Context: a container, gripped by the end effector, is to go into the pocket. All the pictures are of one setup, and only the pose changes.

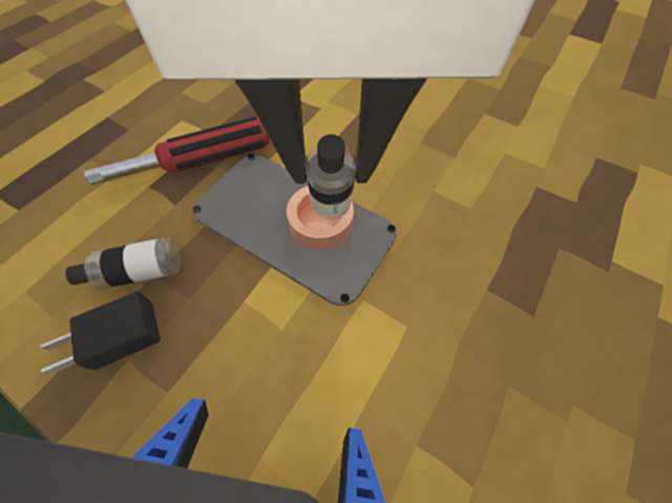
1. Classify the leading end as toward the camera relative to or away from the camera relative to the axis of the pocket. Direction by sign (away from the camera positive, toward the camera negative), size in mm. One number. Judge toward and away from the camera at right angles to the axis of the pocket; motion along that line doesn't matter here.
-8
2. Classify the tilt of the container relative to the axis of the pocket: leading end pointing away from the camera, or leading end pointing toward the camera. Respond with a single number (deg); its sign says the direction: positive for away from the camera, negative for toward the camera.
16
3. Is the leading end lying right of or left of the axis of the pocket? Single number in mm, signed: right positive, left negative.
6
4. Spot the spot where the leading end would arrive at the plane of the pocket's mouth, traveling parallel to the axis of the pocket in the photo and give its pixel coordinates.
(330, 219)
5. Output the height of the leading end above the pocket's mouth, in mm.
17

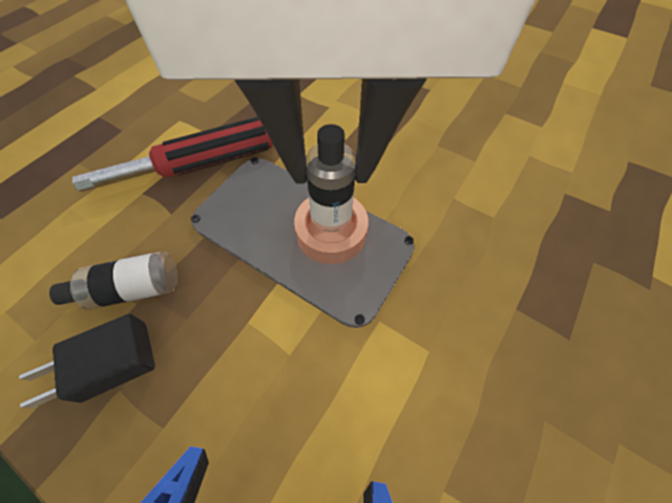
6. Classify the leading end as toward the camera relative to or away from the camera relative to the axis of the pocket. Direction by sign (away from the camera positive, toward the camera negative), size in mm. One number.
0
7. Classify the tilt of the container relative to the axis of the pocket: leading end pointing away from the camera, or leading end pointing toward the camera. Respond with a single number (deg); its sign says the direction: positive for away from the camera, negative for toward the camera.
0
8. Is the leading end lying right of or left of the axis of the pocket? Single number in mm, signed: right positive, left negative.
0
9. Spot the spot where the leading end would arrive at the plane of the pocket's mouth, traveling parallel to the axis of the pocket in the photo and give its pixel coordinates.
(331, 220)
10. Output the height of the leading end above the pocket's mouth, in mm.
4

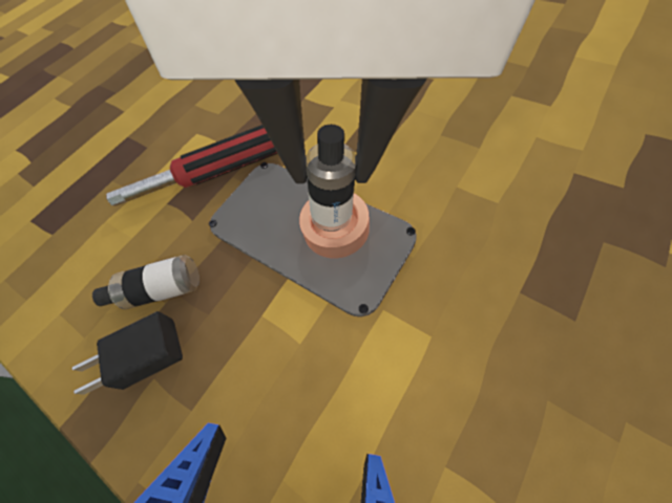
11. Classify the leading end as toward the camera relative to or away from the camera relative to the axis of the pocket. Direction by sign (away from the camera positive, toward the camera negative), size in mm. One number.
-8
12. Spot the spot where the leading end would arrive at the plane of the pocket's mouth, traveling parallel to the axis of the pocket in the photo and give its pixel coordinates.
(333, 228)
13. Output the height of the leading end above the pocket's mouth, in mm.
12

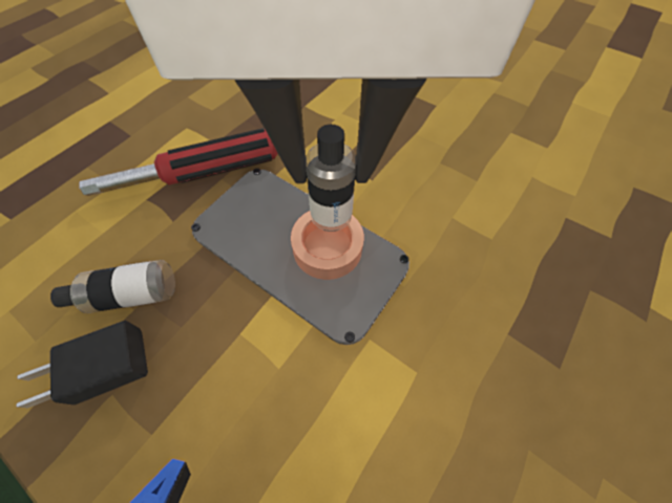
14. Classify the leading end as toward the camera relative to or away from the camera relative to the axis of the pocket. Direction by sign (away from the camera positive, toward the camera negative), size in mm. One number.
6
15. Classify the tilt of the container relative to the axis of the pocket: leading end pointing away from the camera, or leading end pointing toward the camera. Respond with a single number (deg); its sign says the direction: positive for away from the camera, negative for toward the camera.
0
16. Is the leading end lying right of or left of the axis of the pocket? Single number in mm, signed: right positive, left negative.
2
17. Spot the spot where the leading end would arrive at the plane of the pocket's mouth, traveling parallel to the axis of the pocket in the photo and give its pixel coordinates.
(331, 226)
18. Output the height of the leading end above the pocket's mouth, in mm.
10

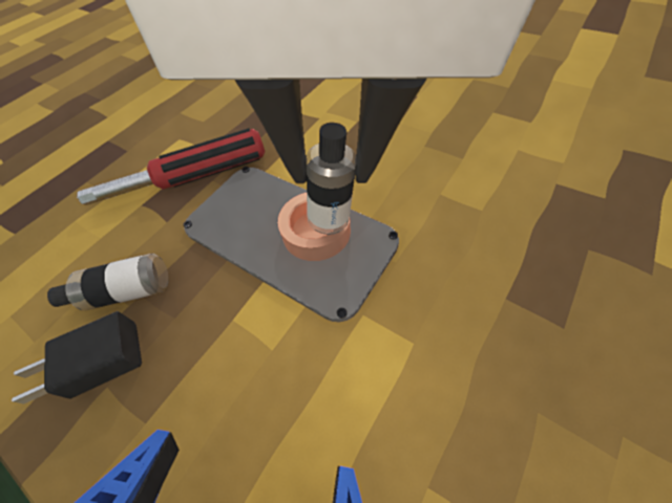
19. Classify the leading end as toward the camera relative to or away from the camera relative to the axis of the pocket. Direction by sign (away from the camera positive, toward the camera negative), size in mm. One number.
-7
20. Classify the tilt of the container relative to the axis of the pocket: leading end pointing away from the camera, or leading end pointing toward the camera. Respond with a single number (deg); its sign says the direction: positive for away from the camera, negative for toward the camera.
1
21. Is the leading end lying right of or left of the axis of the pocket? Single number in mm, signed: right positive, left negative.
7
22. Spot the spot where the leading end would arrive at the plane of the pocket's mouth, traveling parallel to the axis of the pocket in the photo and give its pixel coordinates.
(328, 225)
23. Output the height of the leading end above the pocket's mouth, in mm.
5
